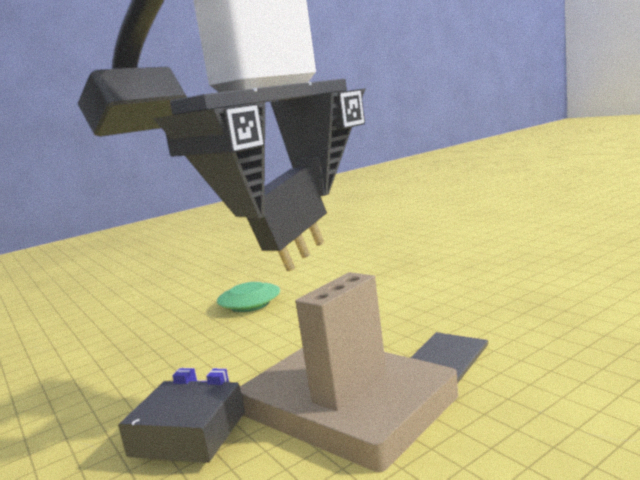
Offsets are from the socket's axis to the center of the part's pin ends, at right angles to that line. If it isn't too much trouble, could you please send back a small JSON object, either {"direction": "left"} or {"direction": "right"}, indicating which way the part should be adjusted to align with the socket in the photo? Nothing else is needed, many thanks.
{"direction": "right"}
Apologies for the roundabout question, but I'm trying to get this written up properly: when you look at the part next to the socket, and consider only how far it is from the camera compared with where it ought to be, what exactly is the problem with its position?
It's too far from the camera
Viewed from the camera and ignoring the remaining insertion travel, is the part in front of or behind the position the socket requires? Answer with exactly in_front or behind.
behind
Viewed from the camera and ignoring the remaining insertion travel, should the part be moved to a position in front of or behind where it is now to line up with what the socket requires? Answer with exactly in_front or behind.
in_front
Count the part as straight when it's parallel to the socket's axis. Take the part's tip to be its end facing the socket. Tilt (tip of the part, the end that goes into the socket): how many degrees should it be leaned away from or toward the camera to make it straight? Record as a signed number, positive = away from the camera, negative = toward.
-6°
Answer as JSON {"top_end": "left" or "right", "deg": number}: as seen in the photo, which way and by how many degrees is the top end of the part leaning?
{"top_end": "left", "deg": 13}
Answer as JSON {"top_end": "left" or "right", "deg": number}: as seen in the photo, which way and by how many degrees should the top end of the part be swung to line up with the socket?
{"top_end": "right", "deg": 13}
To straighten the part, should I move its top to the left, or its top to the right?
Top to the right
